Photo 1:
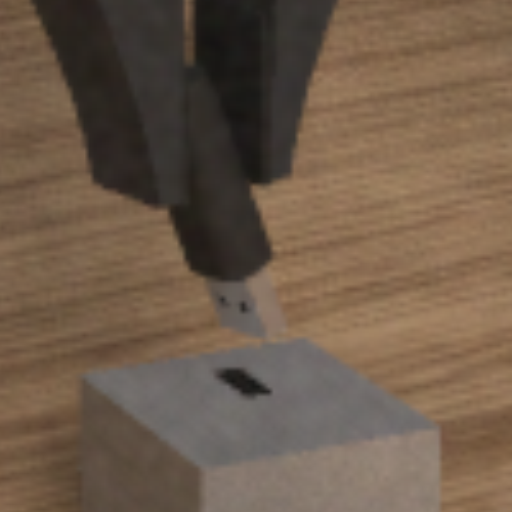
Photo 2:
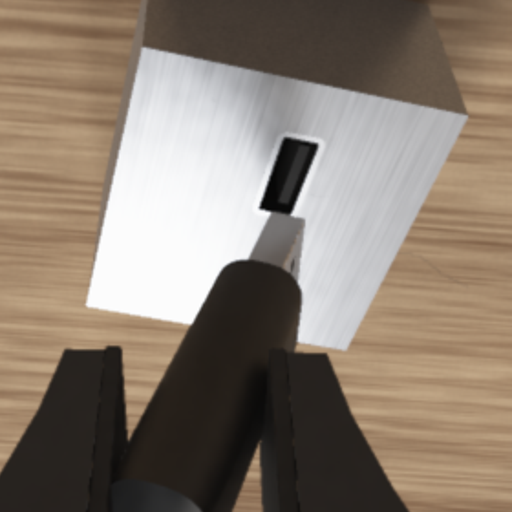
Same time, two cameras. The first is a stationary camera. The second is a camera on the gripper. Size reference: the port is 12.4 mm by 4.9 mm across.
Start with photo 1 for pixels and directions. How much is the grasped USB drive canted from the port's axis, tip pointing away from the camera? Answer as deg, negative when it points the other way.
+8.2
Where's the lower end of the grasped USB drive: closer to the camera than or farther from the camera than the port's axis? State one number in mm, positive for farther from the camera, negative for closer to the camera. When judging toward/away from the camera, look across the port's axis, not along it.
-3.5
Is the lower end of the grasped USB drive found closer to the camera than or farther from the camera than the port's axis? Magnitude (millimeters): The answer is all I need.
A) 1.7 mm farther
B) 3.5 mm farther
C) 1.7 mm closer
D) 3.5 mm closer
D
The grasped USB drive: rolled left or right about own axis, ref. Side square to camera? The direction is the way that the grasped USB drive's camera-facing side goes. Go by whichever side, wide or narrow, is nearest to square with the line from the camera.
Right
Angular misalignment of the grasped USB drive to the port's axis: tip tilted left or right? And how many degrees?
Right, 17.3 deg
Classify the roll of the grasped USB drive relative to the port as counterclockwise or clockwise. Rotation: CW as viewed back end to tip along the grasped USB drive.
Counterclockwise
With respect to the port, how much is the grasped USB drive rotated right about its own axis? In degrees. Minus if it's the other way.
+12.7
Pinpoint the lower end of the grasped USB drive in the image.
(254, 327)
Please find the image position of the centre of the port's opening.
(242, 382)
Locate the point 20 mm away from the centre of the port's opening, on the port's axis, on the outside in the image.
(241, 264)
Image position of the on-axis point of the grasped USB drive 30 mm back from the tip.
(196, 165)
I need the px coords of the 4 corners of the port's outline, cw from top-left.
(211, 372), (238, 367), (273, 392), (246, 397)
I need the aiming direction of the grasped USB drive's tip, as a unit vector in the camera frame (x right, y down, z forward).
[0.34, 0.89, 0.29]
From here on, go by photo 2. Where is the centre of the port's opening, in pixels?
(287, 177)
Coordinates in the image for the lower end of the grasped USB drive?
(284, 253)
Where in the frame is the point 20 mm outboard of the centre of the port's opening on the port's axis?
(298, 280)
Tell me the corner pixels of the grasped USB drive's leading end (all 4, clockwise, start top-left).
(270, 210), (306, 217), (297, 293), (263, 286)
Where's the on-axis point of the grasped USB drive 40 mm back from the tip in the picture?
(177, 486)
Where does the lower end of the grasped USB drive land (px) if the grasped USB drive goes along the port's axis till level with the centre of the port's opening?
(279, 201)
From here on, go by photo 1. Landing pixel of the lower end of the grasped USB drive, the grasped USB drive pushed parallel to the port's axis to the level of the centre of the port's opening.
(254, 390)
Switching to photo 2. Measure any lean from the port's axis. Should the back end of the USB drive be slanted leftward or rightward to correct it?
It should be slanted rightward.
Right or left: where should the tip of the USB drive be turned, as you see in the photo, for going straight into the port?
left
